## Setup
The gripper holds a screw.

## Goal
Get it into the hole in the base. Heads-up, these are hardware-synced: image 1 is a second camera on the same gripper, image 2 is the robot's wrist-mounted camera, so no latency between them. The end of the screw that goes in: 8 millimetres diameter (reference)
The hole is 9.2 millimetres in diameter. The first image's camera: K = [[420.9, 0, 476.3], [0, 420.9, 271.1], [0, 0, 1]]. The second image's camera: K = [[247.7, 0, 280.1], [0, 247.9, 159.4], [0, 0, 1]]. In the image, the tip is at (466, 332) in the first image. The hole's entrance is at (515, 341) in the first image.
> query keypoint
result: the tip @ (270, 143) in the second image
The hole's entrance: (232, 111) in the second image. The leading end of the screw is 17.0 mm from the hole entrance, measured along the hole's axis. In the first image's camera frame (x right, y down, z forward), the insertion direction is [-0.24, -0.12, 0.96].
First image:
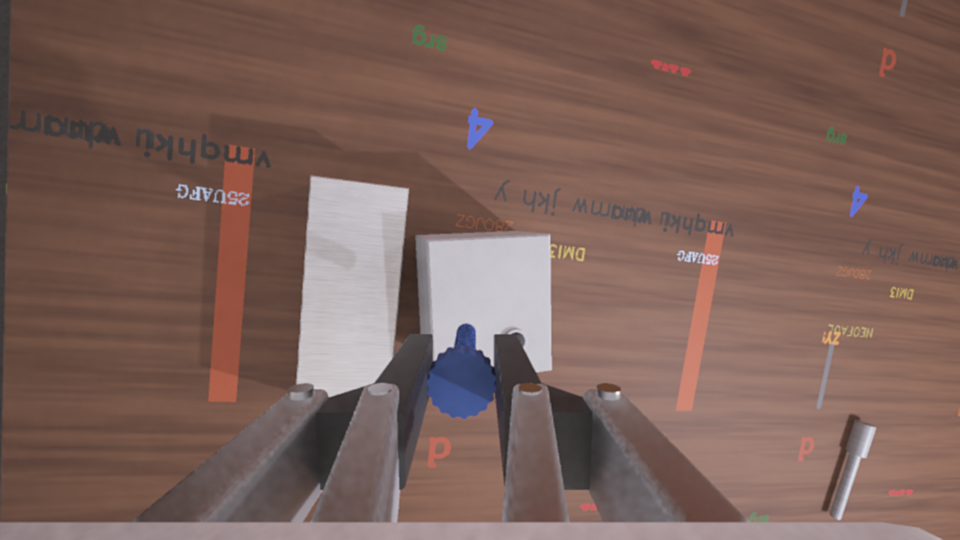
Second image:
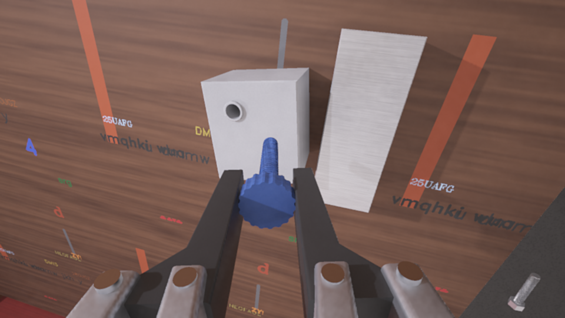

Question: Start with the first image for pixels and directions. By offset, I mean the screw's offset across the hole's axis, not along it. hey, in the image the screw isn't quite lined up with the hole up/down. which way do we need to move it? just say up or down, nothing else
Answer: down
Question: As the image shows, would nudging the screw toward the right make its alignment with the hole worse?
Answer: No
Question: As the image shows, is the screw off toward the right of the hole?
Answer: No
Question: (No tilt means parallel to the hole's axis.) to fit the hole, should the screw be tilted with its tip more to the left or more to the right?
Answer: left
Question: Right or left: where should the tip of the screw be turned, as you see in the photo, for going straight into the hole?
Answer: left
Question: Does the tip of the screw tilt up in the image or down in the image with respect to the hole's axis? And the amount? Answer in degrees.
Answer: 1° up
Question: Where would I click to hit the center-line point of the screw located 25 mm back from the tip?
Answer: (464, 353)
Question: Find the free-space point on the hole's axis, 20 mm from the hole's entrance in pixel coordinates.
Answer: (531, 355)
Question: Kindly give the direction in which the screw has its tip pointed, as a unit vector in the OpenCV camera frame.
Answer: [0.00, -0.14, 0.99]
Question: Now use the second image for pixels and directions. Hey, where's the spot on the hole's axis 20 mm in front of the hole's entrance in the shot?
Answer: (217, 123)
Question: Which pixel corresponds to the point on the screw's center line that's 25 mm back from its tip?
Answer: (269, 167)
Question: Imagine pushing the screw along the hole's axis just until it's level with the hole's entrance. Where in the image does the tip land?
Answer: (278, 132)
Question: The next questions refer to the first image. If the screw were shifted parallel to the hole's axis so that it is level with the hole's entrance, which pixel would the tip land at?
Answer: (457, 322)
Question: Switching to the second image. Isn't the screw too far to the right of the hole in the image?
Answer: Yes
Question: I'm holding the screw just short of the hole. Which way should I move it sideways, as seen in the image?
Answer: Left.
